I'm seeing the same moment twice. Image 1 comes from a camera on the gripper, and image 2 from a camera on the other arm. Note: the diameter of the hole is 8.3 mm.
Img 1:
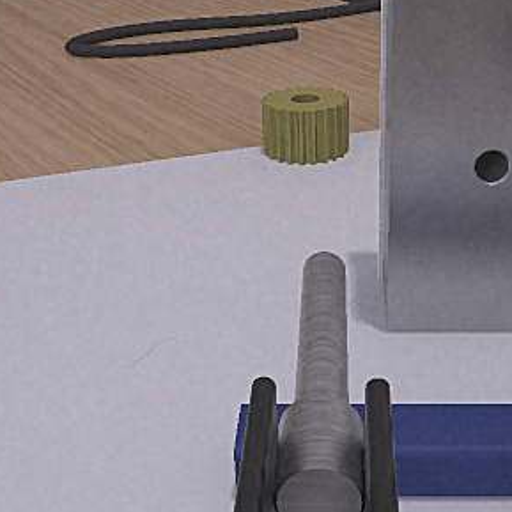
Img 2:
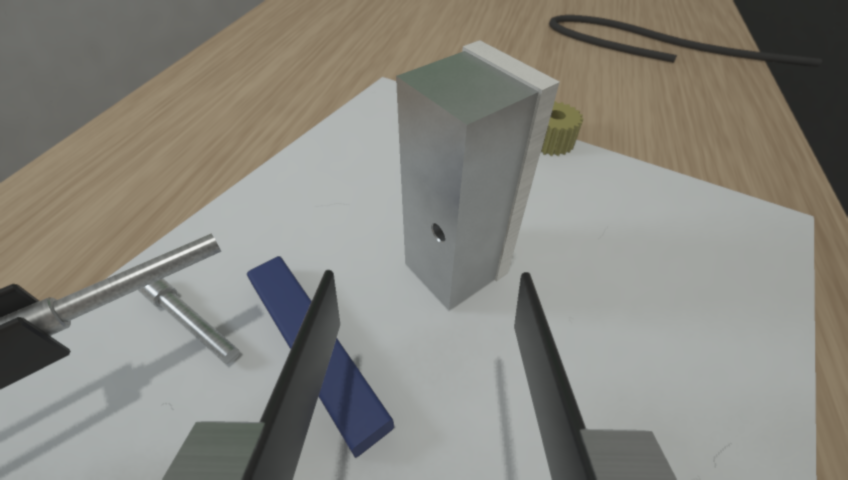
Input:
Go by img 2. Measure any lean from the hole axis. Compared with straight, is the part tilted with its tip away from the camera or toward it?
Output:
It's tilted with its tip away from the camera.
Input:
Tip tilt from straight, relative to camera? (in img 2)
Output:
2° away from the camera.
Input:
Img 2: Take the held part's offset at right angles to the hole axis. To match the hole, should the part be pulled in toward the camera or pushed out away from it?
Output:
Pulled in
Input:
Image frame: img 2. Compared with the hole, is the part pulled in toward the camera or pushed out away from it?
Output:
Pushed out
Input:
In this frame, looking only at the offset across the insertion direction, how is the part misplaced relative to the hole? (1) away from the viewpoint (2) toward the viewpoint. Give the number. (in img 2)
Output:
1
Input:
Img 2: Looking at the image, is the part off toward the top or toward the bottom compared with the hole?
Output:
It's off toward the top of the image.
